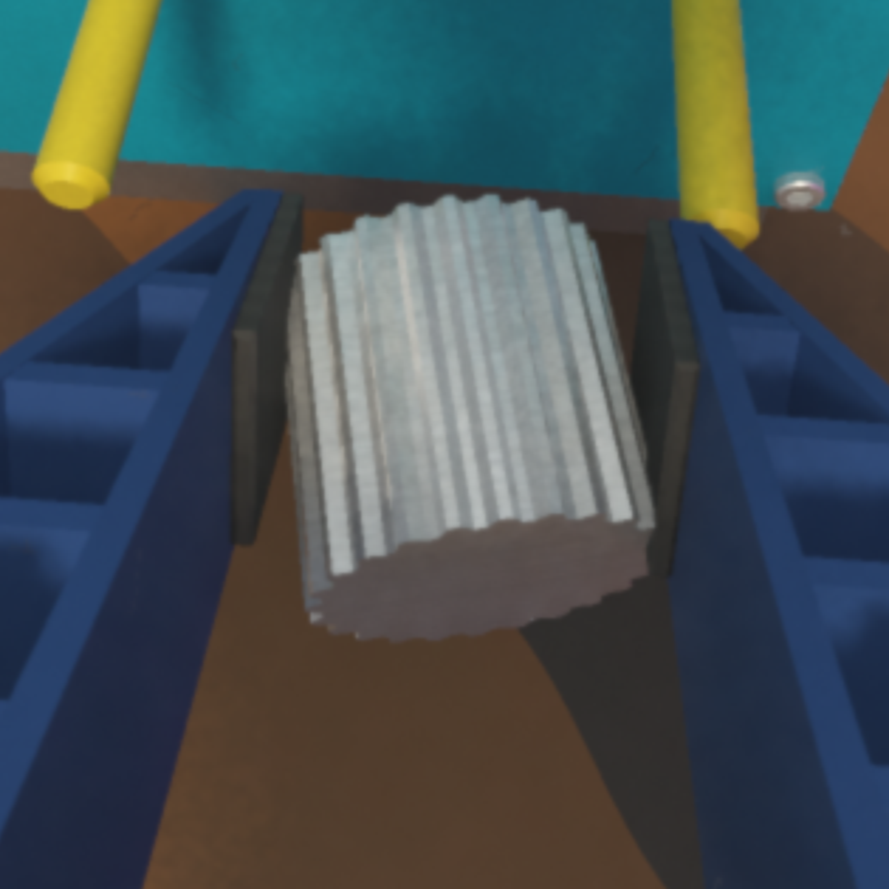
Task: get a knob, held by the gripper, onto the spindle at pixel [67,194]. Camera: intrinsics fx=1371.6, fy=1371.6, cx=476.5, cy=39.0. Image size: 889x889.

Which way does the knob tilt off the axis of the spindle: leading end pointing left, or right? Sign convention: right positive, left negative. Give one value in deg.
-13
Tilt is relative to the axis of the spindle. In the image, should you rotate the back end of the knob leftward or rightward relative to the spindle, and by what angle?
Leftward, 13°
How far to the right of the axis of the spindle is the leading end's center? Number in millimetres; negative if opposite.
+30
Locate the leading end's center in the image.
[439, 281]
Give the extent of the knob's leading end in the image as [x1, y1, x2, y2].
[291, 202, 583, 349]
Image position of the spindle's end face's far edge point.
[67, 208]
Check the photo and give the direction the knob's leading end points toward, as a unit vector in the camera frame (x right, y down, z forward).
[-0.17, -0.78, 0.61]
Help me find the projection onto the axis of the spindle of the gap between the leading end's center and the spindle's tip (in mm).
6 mm
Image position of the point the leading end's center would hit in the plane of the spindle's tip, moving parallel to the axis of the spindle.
[444, 221]
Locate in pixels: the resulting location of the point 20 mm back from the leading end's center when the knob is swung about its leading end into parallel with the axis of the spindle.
[417, 533]
